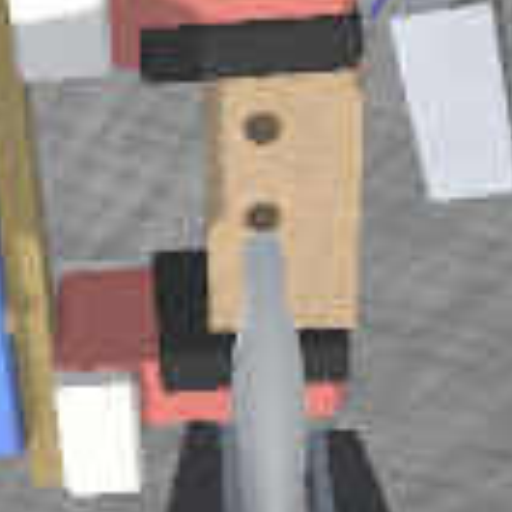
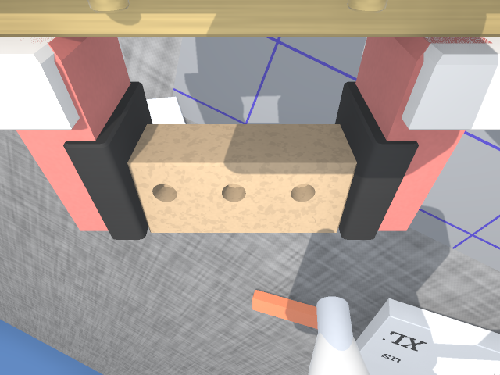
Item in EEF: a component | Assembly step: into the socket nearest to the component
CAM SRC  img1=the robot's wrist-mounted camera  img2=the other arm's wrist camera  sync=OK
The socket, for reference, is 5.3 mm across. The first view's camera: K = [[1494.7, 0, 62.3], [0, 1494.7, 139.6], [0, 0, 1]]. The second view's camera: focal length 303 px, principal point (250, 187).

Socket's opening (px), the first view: (262, 128)
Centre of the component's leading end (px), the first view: (262, 247)
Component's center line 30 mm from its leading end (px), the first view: (271, 454)
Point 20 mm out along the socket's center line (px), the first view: (271, 220)
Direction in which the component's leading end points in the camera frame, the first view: [0.07, -0.66, 0.75]
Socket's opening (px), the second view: (302, 193)
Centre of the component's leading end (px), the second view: (332, 304)
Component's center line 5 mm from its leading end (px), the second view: (335, 338)
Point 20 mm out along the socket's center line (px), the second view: (318, 273)
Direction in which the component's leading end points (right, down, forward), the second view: [0.12, -0.64, 0.76]
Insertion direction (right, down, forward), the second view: [0.00, -0.66, 0.75]
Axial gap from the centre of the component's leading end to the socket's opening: 26.3 mm
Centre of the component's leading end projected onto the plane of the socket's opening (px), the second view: (307, 188)
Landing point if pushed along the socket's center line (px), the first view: (252, 123)

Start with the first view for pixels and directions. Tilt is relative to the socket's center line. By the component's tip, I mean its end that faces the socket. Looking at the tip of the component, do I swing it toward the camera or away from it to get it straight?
Away

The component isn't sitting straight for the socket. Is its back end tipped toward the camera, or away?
Away

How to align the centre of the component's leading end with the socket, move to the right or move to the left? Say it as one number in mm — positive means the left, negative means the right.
-1.3

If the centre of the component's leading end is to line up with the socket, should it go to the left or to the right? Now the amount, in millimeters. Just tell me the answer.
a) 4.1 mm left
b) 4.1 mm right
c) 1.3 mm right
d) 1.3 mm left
c

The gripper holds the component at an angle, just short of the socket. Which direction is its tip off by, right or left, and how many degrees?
Right, 2 degrees

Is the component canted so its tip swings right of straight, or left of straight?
Right

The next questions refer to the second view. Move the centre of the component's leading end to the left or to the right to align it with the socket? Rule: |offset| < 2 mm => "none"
none

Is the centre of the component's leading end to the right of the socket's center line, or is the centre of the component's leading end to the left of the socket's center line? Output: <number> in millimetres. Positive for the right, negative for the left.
1.1

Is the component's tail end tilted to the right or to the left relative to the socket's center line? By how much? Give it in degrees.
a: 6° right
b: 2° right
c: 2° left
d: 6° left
d

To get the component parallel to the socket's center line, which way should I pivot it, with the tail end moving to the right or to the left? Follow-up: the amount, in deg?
Right, 6°
